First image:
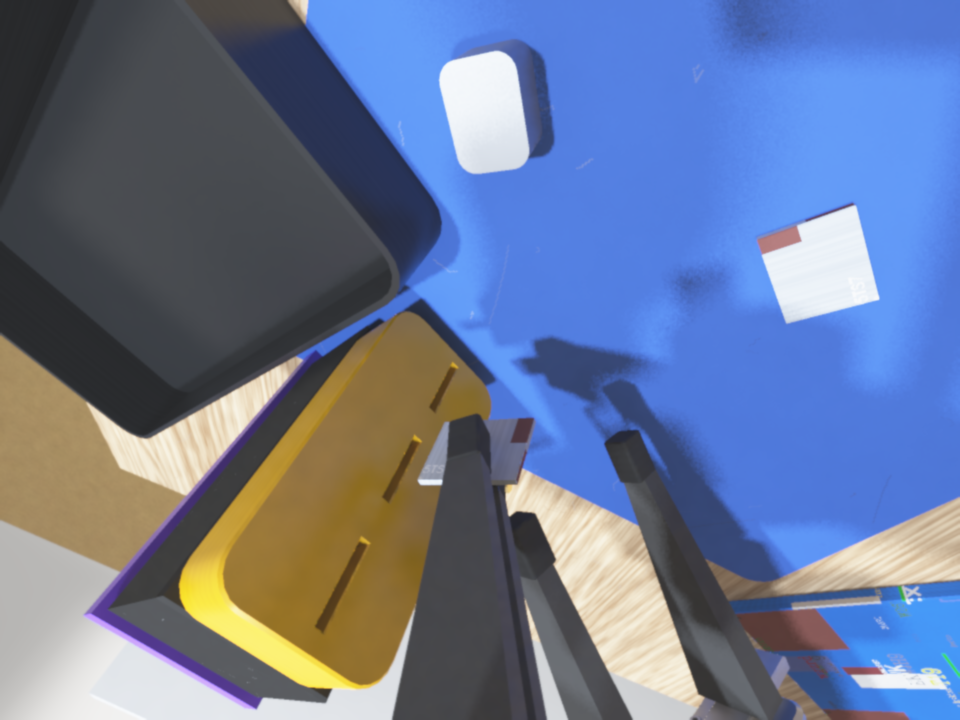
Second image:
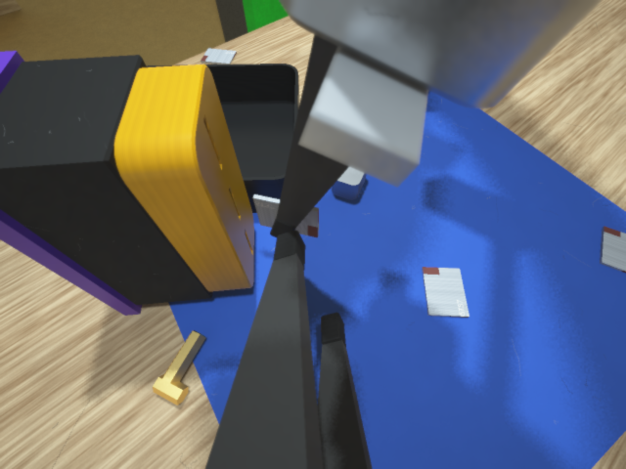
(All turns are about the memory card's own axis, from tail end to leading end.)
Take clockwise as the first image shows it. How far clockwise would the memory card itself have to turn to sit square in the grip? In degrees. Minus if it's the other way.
0.0
